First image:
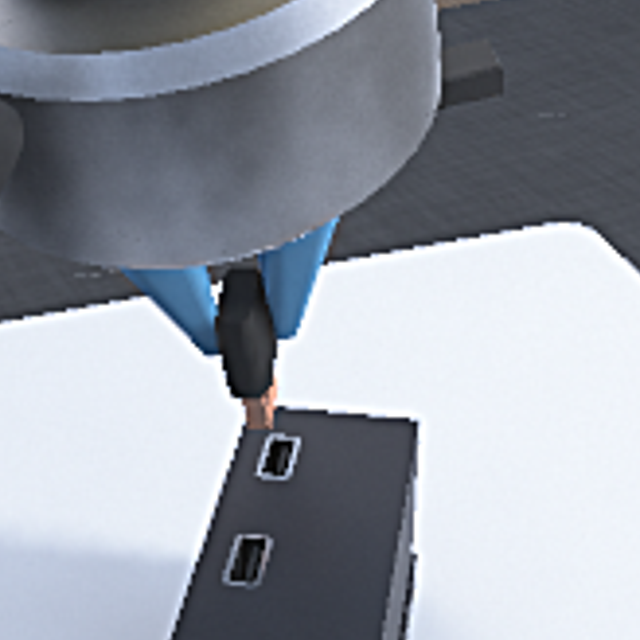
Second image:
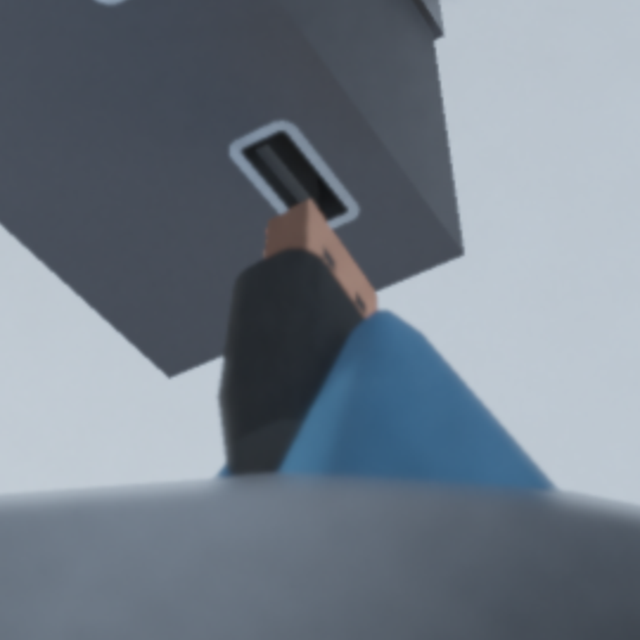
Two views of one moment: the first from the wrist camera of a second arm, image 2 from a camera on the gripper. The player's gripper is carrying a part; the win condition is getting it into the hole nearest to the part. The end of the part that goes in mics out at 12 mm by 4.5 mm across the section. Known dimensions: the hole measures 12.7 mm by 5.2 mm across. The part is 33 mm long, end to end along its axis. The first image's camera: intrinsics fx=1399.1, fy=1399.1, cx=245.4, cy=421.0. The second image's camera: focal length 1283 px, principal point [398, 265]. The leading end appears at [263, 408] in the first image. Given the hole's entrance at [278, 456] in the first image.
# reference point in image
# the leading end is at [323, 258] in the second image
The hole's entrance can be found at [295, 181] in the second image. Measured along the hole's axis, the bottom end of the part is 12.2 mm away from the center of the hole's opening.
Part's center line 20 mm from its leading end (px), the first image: [248, 340]
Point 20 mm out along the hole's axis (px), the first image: [277, 378]
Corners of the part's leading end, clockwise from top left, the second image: [266, 220], [309, 197], [378, 295], [337, 317]
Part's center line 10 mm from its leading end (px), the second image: [321, 320]
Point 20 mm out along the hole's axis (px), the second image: [297, 335]
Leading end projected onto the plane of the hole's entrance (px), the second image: [320, 169]
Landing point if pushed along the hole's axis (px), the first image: [265, 455]
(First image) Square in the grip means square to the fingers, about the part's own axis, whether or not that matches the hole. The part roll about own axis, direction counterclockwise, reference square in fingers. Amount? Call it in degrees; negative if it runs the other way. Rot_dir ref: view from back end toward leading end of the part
-19
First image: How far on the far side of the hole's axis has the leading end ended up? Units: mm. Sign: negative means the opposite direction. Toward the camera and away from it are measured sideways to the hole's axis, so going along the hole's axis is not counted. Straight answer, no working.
+0.5
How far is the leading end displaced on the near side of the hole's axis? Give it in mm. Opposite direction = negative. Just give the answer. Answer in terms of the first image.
-0.5
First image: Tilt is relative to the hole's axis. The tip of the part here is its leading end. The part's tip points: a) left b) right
b
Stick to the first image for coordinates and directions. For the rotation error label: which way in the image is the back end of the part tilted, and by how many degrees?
Left, 8°
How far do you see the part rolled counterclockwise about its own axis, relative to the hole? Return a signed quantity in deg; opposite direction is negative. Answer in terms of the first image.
+1
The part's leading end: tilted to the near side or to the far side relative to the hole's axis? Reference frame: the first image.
Far side
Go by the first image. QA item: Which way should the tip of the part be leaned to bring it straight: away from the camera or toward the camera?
The tip should be leaned 12° toward the camera.
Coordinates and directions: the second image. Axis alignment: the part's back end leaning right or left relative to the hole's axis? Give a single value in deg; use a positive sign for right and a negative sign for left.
-2
